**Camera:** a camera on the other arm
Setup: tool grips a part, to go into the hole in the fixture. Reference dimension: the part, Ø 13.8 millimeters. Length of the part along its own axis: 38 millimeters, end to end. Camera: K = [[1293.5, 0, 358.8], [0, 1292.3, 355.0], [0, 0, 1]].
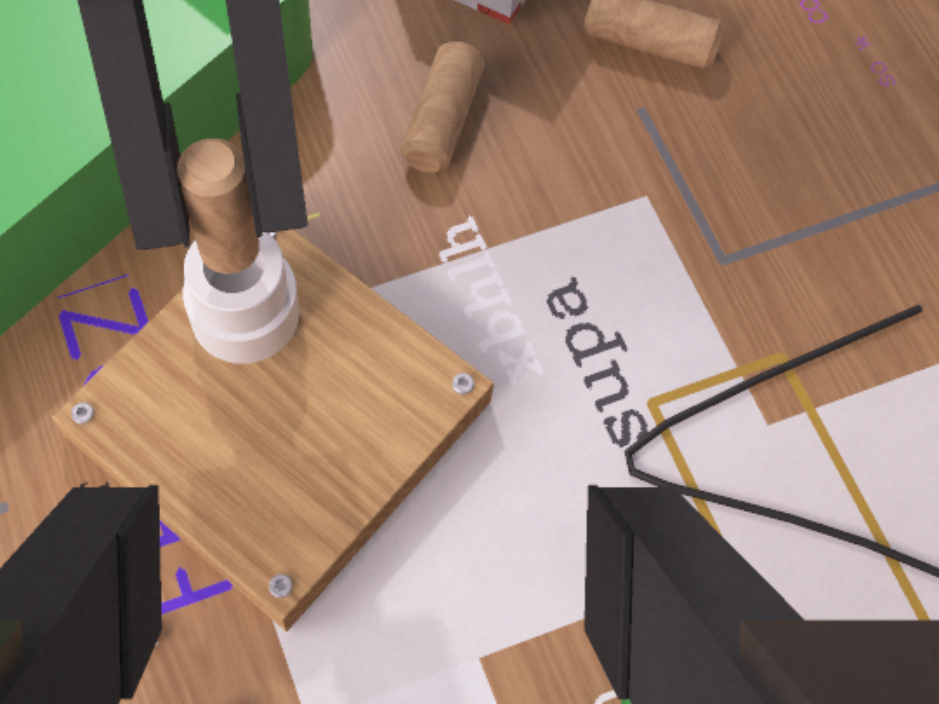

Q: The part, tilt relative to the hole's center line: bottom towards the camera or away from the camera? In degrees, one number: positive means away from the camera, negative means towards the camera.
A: 0
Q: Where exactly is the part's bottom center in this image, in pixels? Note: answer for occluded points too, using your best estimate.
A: (230, 250)
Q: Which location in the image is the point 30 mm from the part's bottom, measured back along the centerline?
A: (214, 181)
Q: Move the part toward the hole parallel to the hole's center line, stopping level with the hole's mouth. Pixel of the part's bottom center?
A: (233, 265)
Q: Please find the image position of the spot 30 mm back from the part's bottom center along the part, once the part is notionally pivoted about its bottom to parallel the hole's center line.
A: (214, 181)
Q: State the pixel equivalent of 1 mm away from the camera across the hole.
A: 3.8
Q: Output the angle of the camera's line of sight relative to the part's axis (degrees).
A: 29°
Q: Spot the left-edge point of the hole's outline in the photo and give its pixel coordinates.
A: (203, 272)
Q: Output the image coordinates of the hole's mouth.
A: (233, 265)
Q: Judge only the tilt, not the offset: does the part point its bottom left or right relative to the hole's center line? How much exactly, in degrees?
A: 0°
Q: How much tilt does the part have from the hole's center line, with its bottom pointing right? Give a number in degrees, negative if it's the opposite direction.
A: 0
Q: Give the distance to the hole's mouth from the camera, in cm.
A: 30.3 cm
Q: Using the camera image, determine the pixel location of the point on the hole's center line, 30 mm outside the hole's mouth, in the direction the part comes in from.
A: (218, 199)
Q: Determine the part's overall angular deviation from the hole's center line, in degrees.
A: 0°
